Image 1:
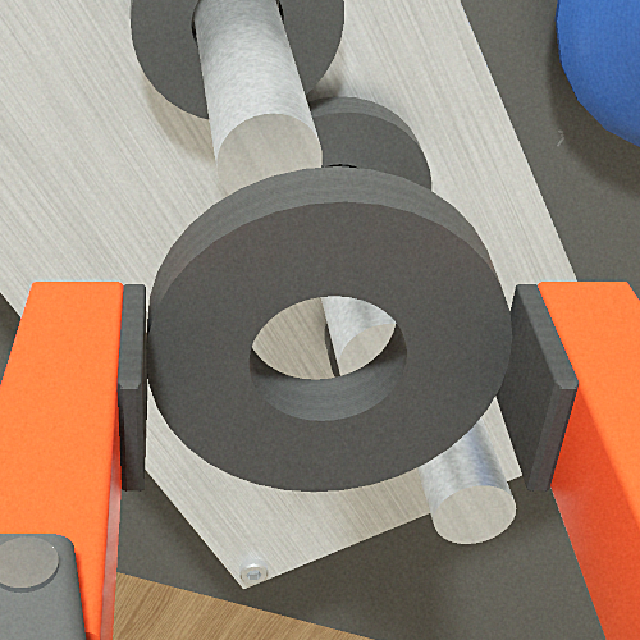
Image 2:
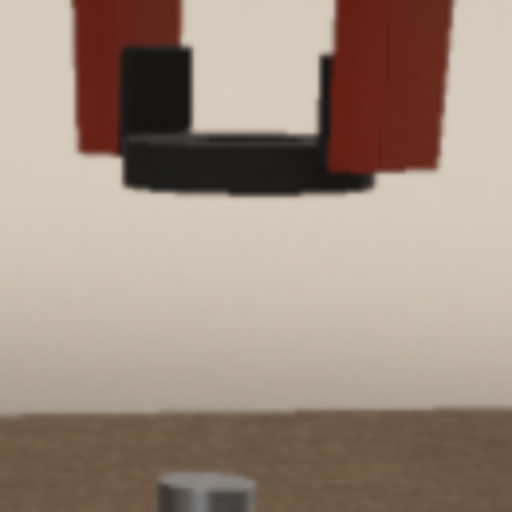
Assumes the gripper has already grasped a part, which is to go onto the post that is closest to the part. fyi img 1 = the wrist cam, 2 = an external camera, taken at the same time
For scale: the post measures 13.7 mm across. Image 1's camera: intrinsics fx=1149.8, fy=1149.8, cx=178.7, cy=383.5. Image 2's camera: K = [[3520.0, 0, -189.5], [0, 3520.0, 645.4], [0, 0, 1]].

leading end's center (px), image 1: (321, 320)
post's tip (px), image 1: (269, 162)
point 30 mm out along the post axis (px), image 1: (299, 292)
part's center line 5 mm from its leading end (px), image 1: (326, 351)
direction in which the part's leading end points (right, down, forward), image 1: [0.00, -0.63, 0.78]
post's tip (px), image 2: (207, 481)
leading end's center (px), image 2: (247, 187)
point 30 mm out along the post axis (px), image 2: (220, 267)
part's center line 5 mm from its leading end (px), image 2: (248, 150)
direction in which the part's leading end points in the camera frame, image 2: [0.00, 0.98, 0.20]
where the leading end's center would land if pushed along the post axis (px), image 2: (229, 479)
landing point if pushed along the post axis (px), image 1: (275, 134)

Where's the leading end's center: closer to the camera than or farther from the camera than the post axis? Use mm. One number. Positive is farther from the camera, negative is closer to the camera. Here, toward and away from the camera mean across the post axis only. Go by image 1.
-3.7

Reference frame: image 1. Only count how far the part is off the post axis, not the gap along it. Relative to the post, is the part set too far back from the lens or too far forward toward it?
Too far forward toward the lens, 3.7 mm.

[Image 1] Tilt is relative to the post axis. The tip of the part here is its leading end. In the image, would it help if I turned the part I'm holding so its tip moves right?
No

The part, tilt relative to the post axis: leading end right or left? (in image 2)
right

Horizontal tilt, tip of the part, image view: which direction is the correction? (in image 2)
Left

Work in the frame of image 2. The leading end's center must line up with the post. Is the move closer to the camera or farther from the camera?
closer

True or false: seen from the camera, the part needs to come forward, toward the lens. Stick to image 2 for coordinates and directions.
True
